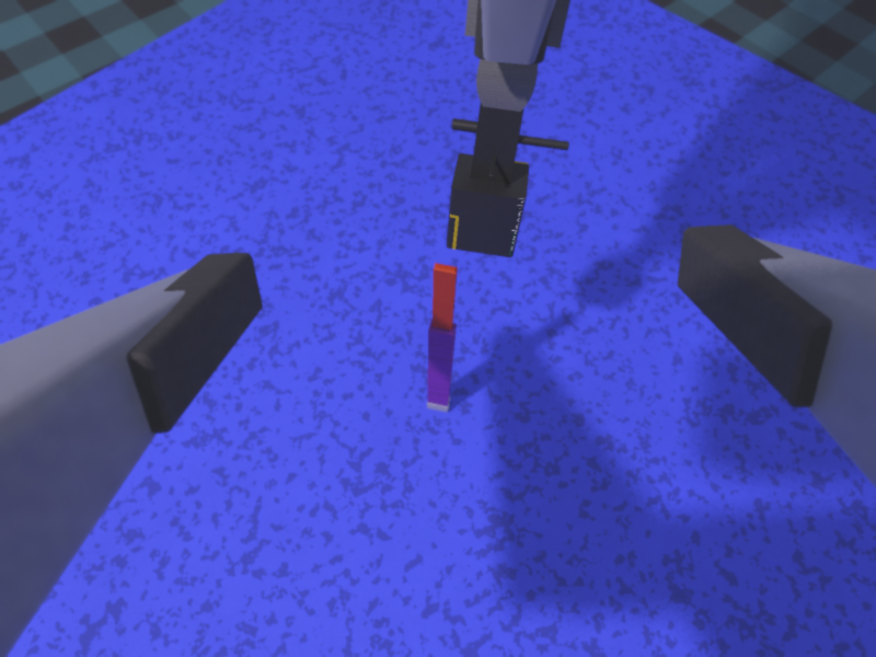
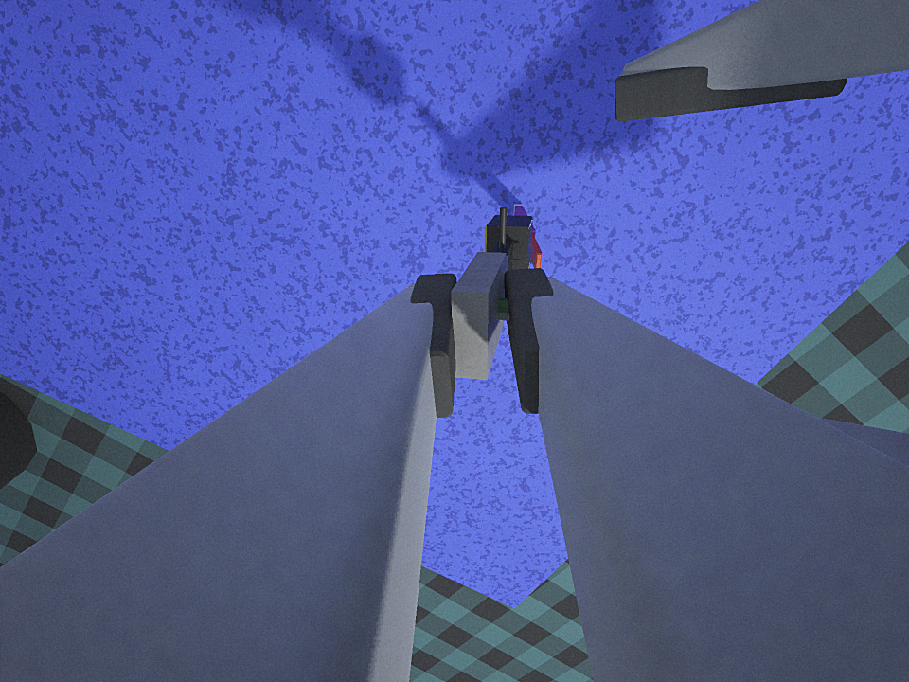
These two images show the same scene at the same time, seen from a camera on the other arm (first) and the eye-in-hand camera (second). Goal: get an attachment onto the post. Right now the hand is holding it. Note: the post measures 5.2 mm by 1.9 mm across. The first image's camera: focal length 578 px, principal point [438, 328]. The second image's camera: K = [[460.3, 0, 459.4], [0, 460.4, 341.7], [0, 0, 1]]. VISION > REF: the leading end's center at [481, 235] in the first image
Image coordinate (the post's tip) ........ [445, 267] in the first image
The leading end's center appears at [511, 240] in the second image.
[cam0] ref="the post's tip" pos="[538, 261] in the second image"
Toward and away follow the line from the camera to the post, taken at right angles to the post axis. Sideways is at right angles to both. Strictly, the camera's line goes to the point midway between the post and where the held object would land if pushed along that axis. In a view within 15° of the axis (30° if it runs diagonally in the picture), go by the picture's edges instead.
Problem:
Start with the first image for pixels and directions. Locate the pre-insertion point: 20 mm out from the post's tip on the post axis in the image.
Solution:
[448, 208]
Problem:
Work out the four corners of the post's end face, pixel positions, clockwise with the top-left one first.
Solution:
[436, 263], [455, 267], [454, 270], [435, 267]
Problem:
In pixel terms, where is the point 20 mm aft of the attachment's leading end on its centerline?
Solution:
[493, 161]
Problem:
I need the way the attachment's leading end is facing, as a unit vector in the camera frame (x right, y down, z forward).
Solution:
[-0.05, 0.60, 0.80]
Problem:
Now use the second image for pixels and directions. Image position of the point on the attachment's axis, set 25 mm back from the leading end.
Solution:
[502, 262]
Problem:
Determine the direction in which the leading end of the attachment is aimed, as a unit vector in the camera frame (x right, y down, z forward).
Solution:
[0.20, -0.42, 0.89]
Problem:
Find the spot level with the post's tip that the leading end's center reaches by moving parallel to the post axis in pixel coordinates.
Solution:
[511, 239]
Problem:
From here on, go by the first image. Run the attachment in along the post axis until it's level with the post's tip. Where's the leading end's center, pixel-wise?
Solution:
[481, 241]
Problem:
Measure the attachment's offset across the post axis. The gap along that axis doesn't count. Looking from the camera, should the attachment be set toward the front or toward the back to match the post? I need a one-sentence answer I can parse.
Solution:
It should be set toward the front.
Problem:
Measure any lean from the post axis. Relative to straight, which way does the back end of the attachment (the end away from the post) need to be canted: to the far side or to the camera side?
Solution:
Camera side
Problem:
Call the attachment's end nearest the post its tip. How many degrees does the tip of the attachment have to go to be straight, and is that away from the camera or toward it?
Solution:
9°, away from the camera
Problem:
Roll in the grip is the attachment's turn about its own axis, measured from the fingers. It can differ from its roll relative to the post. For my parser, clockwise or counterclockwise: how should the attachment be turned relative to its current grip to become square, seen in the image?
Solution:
counterclockwise
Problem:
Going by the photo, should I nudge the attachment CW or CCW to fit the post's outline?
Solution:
Nudge it 3° CW.
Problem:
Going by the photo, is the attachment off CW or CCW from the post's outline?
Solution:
It's off 3° CCW.
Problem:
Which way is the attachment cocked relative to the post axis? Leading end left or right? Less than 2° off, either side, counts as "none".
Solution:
none
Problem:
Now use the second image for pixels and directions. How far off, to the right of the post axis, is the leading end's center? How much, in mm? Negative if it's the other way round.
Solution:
-5.4
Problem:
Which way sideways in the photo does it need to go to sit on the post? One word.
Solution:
right
